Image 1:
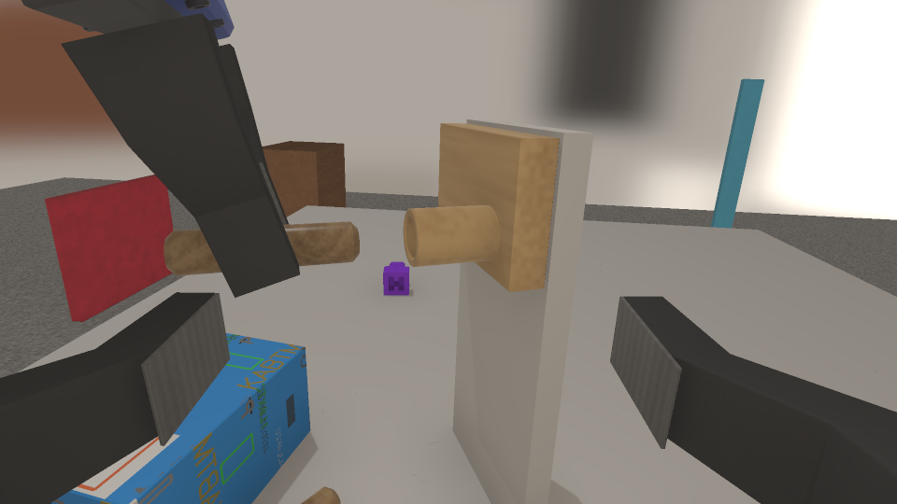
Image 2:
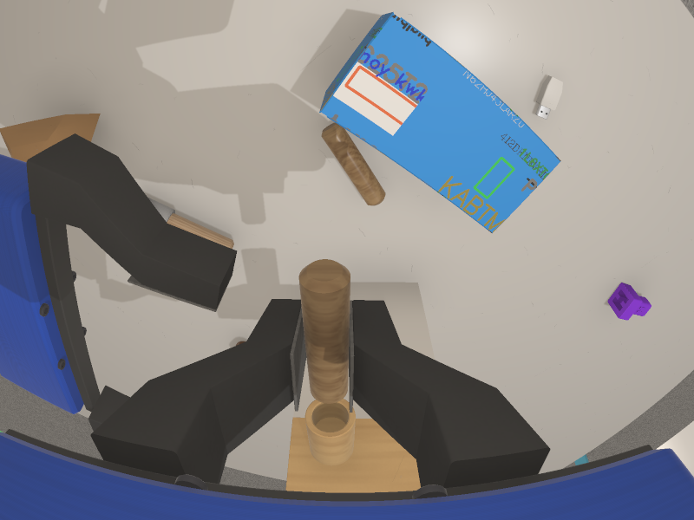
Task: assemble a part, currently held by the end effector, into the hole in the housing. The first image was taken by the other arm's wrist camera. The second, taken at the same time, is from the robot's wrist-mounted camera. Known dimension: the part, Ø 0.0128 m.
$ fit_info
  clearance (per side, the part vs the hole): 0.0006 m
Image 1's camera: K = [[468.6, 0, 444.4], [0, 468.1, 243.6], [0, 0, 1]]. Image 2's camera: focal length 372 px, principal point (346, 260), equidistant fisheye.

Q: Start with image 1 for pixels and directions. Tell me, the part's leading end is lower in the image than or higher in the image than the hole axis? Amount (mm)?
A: 0.0 mm
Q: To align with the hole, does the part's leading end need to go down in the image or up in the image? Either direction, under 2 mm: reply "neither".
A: neither
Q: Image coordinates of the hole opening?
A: (410, 237)
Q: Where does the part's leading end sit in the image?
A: (357, 241)
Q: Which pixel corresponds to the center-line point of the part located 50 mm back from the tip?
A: (178, 253)
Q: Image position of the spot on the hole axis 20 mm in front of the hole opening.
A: (348, 241)
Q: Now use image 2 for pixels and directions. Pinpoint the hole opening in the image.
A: (330, 415)
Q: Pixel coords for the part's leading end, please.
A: (329, 391)
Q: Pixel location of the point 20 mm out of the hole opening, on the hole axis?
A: (328, 386)
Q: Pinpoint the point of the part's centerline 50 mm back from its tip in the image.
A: (324, 277)
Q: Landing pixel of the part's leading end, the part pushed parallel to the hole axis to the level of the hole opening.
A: (330, 415)
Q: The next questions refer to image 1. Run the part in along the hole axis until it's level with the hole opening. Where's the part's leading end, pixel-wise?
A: (410, 237)
